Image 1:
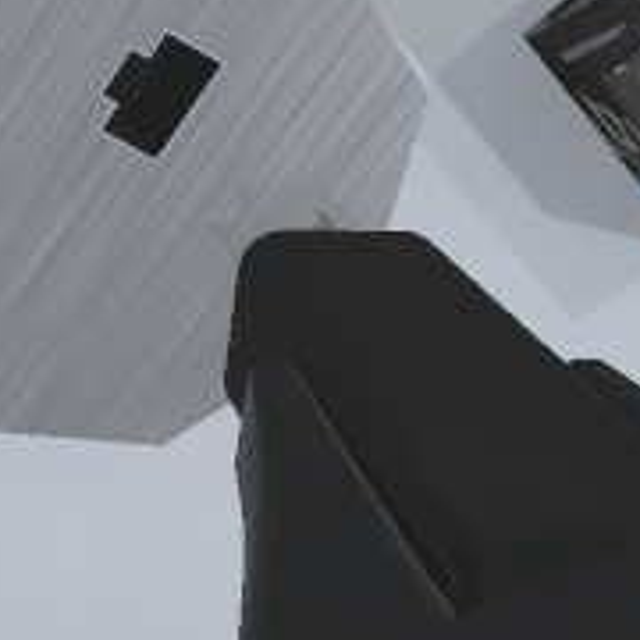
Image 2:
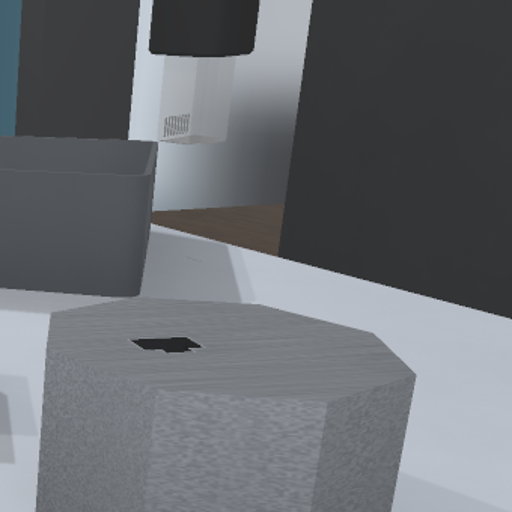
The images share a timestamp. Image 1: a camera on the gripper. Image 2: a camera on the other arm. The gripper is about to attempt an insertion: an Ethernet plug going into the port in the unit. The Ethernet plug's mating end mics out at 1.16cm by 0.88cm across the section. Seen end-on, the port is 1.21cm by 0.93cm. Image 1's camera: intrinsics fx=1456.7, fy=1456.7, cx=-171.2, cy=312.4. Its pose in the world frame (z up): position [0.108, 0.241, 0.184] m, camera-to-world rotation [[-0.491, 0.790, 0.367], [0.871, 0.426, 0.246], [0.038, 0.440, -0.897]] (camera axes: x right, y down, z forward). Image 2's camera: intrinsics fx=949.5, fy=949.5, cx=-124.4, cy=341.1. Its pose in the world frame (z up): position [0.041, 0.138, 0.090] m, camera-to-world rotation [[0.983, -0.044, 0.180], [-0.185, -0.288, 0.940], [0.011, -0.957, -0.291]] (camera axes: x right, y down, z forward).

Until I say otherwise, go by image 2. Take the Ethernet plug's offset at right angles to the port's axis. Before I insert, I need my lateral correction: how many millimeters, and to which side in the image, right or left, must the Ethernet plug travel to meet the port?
1 mm, left
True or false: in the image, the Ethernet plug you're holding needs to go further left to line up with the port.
True
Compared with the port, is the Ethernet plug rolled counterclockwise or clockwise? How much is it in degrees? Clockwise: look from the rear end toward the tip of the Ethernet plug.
counterclockwise, 29°
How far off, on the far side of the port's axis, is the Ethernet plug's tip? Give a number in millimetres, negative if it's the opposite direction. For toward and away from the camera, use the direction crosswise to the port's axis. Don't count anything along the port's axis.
0
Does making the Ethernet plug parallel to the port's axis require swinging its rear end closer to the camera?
no
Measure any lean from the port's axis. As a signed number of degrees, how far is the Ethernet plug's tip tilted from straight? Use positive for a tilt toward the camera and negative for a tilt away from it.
-4°
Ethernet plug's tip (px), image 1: (270,250)
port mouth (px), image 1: (161,97)
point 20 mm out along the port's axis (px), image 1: (212,162)
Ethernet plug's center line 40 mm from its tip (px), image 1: (465,494)
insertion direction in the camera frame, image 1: [-0.04, -0.44, 0.90]
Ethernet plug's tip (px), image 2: (191,139)
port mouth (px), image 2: (165,343)
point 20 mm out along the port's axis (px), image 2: (176,241)
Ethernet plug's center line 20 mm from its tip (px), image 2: (203,24)
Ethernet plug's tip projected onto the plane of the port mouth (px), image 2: (169,343)
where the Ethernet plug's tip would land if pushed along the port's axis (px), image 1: (157,103)
